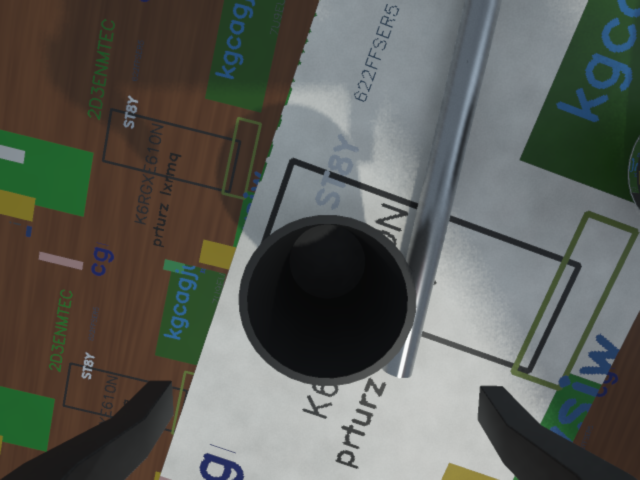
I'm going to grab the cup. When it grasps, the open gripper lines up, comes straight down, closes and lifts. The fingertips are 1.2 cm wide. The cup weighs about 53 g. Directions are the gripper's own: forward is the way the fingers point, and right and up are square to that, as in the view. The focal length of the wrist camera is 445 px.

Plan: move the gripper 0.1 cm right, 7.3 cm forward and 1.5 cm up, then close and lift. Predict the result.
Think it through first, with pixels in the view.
Open fingertips: (227, 286) and (429, 288)
Their height above the table: 5.4 cm
Way in: clear.
The fingers overlap it by 2.6 cm from their tips.
Width at the pads: 6.9 cm
Once gripped, the pads press on it about 10° from head-on.
Weight: about 53 g
Center of mass: (327, 276), 0.1 cm horizontally from the middle of where it's gripped
The pads can hold that.
Answer: It's held firmly, and lifts cleanly.

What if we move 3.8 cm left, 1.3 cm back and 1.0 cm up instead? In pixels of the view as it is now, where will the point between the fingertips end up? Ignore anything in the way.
(184, 390)

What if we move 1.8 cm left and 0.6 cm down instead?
(266, 417)

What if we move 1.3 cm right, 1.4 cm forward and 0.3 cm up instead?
(365, 370)

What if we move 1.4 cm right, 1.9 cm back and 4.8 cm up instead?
(383, 258)

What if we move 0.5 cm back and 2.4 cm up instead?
(325, 333)

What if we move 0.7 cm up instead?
(325, 379)

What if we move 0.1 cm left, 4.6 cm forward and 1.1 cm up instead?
(323, 314)

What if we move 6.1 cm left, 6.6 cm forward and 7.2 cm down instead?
(196, 464)
